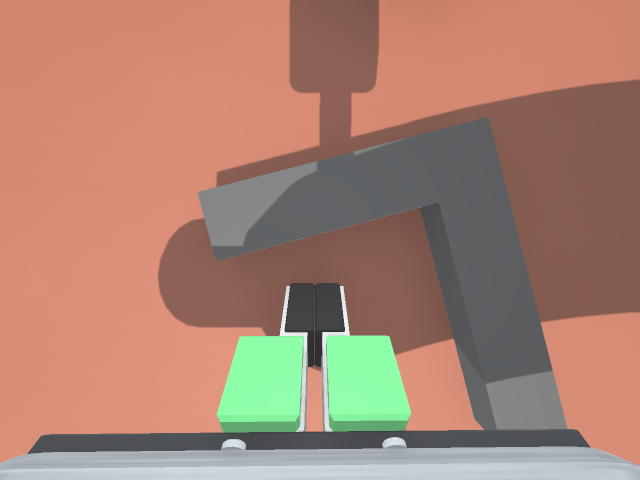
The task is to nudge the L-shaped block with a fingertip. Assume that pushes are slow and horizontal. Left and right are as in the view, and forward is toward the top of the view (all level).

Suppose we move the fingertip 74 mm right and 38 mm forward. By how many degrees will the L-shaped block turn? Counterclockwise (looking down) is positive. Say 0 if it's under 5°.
0

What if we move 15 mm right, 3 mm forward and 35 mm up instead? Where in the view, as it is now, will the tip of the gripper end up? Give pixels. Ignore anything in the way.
(365, 320)
